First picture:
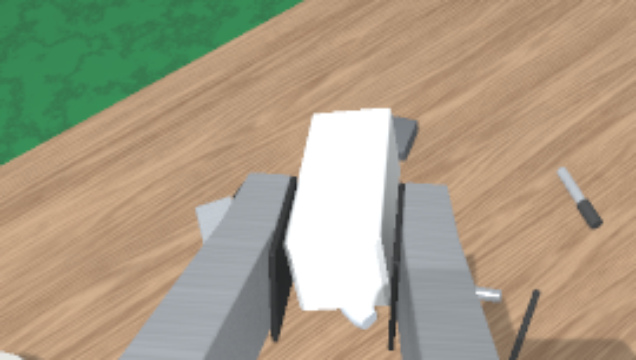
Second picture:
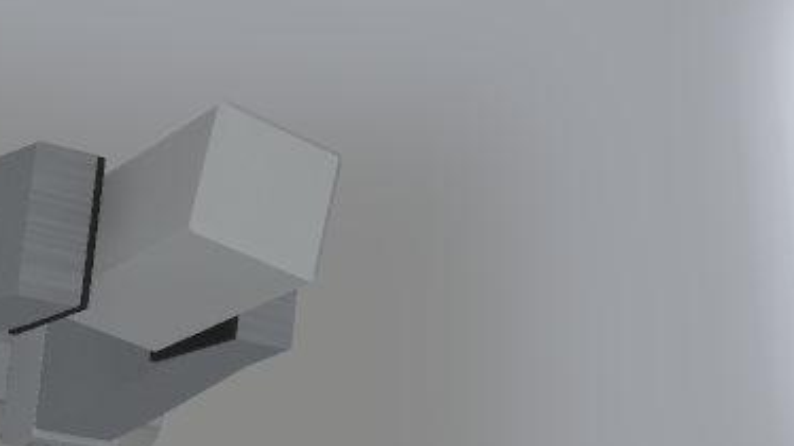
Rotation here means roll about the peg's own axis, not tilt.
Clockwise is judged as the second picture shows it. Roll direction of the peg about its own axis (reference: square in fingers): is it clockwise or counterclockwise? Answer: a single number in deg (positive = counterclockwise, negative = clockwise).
-10
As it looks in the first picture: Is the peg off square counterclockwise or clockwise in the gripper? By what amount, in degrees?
Counterclockwise, 10 degrees
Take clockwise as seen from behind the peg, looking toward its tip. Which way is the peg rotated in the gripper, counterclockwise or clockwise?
Counterclockwise
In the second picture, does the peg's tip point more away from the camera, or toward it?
Toward
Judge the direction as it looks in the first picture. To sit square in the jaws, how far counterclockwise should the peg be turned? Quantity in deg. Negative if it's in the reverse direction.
-10
